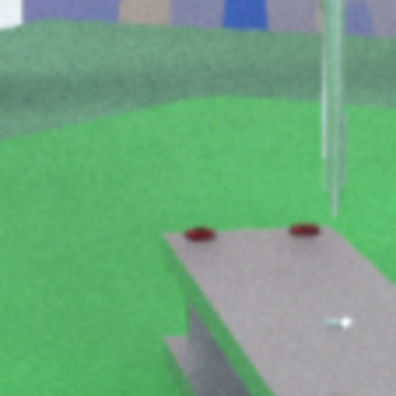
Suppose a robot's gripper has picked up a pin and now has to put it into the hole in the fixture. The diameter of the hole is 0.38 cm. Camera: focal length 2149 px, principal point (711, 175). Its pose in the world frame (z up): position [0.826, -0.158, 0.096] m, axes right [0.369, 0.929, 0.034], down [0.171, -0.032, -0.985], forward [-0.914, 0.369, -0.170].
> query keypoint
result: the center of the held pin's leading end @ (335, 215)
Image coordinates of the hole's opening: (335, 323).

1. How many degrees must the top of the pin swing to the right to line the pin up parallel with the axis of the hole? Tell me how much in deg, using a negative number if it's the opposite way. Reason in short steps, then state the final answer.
Lower end at (335, 215)
20 mm back along its center line: (333, 74)
If it were straight, that would be at (336, 73)
The difference has a component of 2.1 px to the left
At about 7.36 px/mm, that's 2.1 / 7.36 = 0.3 mm
Its top leans asin(0.3 / 20) = 1° that way, so its lower end points to the right
=> 1
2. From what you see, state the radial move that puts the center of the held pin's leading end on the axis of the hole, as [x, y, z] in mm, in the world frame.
[0.2, 0.1, 0.0]
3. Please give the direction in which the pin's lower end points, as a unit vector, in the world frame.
[-0.04, 0.02, -1.00]
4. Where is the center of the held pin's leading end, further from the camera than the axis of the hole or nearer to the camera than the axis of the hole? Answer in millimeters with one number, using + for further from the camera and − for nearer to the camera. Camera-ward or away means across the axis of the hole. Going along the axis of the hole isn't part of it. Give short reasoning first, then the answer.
Lower end at (335, 215), hole at (335, 323)
Gap along the axis ≈ 15.4 mm
Pushed straight in, it lands at (335, 322)
Its miss has a component of 0.4 px further from the camera
Scale that way ≈ 1.7 px/mm
Offset = 0.4 / 1.7 = 0.2 mm
=> 0.2
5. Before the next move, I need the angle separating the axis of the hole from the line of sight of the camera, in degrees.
76 degrees
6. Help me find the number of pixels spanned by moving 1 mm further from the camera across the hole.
1.7
